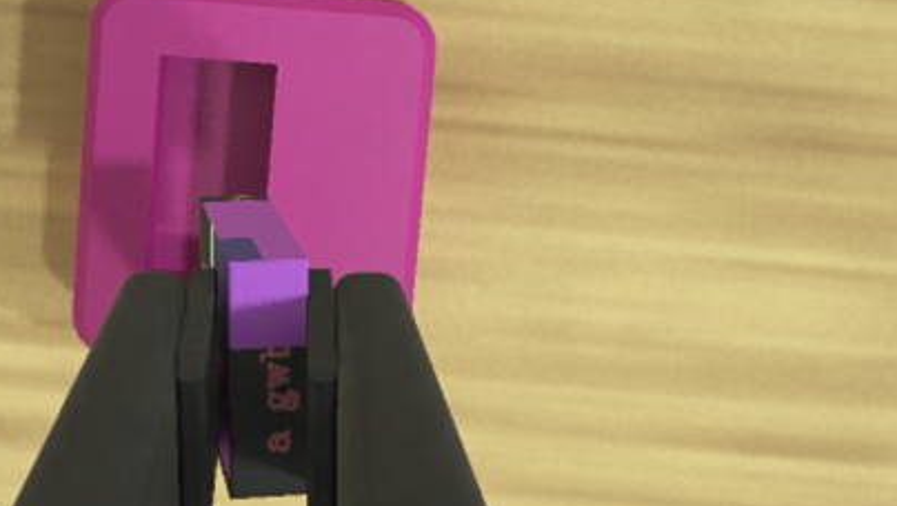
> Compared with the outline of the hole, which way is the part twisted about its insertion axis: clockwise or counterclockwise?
It's twisted counterclockwise.
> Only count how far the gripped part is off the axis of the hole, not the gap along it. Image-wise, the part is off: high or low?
Low
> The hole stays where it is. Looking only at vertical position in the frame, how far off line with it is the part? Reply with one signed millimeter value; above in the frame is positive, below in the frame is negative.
-8.6 mm
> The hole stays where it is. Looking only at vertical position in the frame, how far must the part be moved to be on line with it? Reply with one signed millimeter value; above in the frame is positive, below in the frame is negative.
+8.6 mm
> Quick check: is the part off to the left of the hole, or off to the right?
It's off to the right.
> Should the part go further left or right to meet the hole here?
left
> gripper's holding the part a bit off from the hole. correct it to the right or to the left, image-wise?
to the left
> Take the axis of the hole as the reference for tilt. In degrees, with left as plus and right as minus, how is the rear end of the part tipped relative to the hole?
-8.6°
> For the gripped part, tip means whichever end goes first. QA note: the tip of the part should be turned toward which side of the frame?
Right
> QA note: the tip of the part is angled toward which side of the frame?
Left
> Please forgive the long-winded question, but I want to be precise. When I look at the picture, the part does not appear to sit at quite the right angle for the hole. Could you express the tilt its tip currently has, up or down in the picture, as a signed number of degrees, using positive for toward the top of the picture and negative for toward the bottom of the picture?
+1.8°
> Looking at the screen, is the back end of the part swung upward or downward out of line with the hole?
downward
